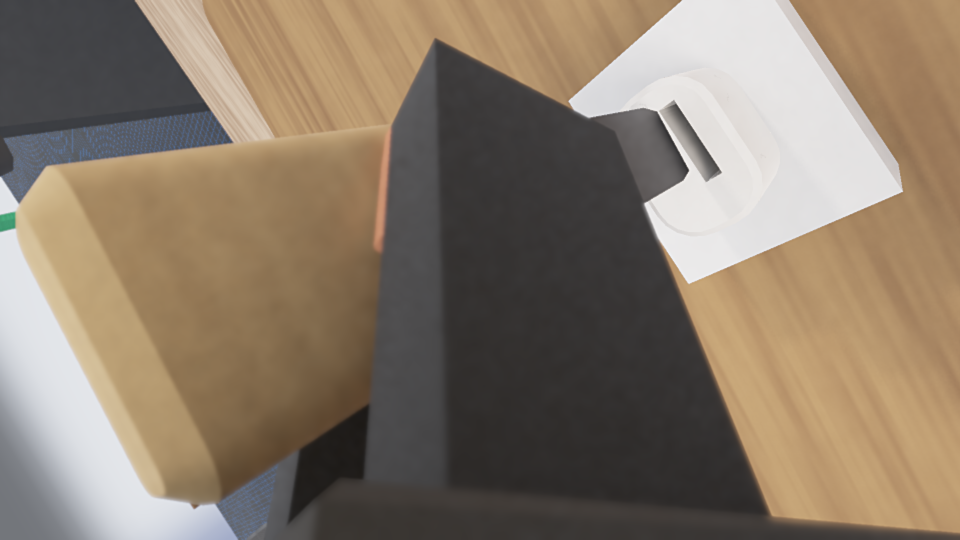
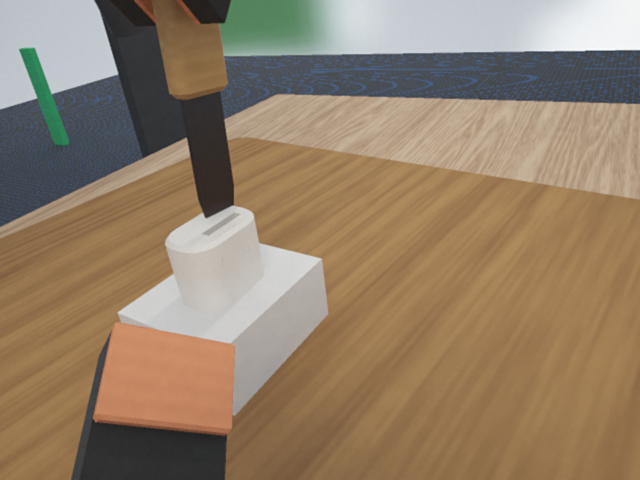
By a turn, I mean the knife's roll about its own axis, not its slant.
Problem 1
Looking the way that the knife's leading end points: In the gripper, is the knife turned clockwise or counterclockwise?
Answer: Clockwise
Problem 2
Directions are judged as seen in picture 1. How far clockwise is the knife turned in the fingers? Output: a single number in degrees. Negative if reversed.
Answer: +15
